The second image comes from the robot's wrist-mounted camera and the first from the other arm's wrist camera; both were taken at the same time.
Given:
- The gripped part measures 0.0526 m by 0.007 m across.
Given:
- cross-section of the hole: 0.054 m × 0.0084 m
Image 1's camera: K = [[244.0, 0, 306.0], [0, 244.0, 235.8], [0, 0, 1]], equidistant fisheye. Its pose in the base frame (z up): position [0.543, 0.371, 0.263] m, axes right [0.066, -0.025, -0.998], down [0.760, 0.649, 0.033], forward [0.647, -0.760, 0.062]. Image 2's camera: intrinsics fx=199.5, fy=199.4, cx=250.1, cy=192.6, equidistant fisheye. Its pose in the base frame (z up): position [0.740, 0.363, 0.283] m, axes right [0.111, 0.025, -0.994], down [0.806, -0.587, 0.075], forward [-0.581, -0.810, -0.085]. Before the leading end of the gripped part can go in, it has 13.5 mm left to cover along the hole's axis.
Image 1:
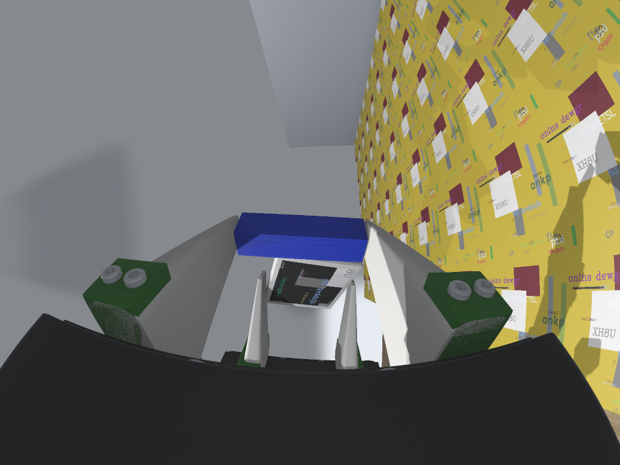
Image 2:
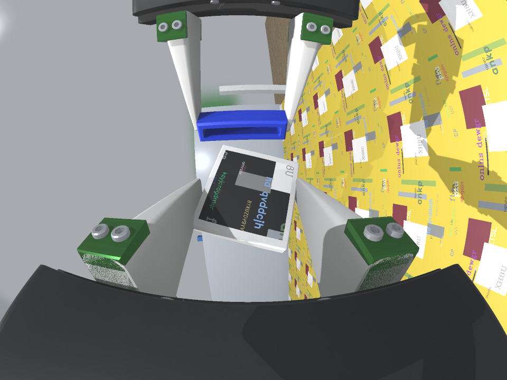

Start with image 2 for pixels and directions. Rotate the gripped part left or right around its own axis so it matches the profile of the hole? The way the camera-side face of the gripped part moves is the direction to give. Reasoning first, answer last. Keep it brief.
Across its leading end, its midline runs from [224, 147] to [296, 164]
Matched to the hole, that would run from [224, 149] to [297, 162]
So it's rolled about 6° right
So: Left

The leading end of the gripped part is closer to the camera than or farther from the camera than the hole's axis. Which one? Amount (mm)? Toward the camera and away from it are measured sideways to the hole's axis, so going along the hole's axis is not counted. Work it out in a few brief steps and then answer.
Image 2: leading end at [260, 155], hole at [241, 132]
Image 1: leading end at [322, 255], hole at [300, 249]
Let g be the gap along the axis, d the offset away from image 2's camera, and s the offset to the right in image 2
s ≈ 12.2 mm
In image 2 it looks 15.4 mm out along the axis: 0.6 g + 0.8 d - 0.06 s = 15.4
In image 1 it looks 3.6 mm out along the axis: 0.72 g - 0.69 d + 0.06 s = 3.6
Solving: g = 13.6 mm, d = 10.0 mm
So: 10.0 mm farther

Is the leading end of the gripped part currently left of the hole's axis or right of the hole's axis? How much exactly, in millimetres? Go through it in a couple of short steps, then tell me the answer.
Leading end at [260, 155], hole at [241, 132]
Gap along the axis ≈ 13.5 mm
Pushed straight in, it lands at [259, 142]
Its miss has a component of 17.4 px right
Scale that way ≈ 1.43 px/mm
Offset = 17.4 / 1.43 = 12.2 mm
So: 12.2 mm right

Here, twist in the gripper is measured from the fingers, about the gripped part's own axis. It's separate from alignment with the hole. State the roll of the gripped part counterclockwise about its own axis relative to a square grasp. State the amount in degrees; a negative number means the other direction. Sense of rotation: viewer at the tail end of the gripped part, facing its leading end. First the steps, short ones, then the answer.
Across its leading end, its midline runs from [224, 147] to [296, 164]
Square in the fingers, that would run from [224, 149] to [297, 162]
So it's rolled about 5° clockwise
So: -5

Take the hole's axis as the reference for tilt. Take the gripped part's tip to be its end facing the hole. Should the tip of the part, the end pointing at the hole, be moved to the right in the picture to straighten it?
No

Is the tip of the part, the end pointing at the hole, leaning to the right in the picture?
Yes

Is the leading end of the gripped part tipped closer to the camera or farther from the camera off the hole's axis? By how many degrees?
5° closer

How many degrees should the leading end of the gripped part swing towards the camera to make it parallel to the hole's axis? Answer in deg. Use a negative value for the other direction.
-5
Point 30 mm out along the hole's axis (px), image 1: [299, 285]
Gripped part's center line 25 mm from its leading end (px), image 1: [310, 278]
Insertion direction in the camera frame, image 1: [0.02, -0.76, -0.65]
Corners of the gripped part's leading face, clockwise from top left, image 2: [224, 144], [297, 162], [295, 167], [224, 149]
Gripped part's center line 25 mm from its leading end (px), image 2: [252, 185]
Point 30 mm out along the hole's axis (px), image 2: [241, 163]
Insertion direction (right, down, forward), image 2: [-0.02, -0.81, 0.59]
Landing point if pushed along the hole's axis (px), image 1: [324, 238]
